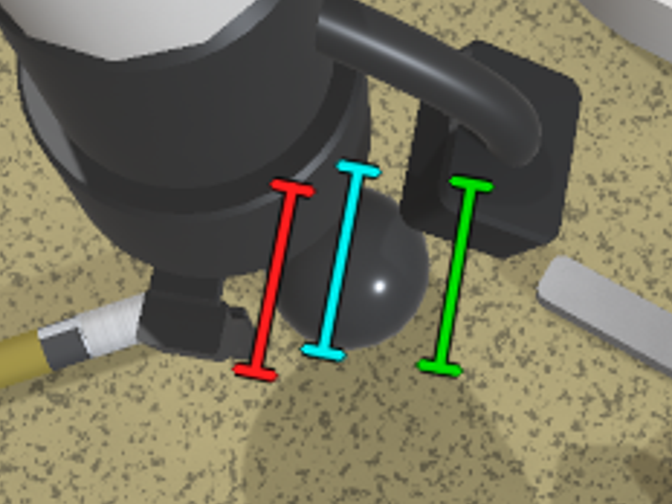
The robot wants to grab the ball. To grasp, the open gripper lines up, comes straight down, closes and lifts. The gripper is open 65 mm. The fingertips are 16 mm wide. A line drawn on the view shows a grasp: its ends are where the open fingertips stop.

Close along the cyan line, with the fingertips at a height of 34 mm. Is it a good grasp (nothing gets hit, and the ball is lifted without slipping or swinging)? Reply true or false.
true
